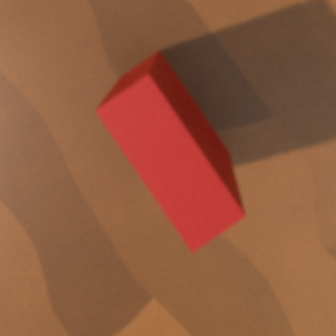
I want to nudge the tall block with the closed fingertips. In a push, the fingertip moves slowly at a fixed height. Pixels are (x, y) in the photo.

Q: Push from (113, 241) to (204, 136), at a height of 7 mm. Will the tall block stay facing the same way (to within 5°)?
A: No
